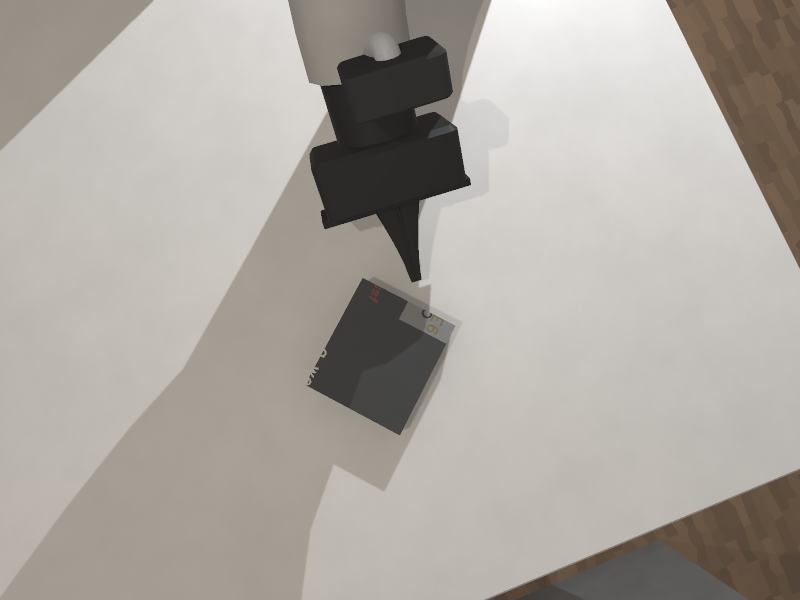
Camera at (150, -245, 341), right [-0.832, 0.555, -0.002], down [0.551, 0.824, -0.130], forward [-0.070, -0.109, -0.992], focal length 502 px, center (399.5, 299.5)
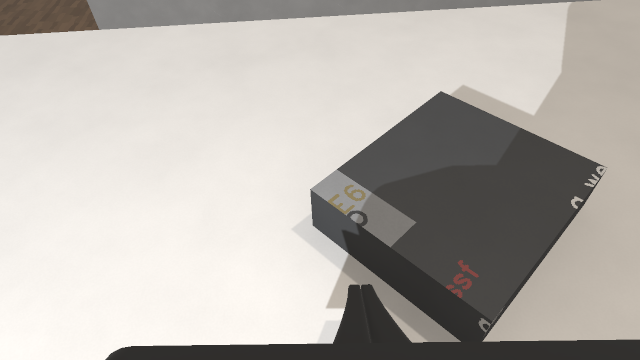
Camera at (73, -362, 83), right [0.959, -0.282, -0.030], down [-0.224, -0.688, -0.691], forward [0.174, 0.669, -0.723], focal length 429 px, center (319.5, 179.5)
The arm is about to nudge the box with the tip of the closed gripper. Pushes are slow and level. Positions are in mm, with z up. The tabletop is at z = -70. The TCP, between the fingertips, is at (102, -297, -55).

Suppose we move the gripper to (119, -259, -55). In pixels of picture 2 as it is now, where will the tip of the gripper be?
(367, 213)

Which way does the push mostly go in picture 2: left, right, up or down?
up

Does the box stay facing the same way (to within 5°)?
No

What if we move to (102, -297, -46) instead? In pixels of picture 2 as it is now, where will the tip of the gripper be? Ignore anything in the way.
(361, 293)

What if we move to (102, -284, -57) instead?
(348, 278)
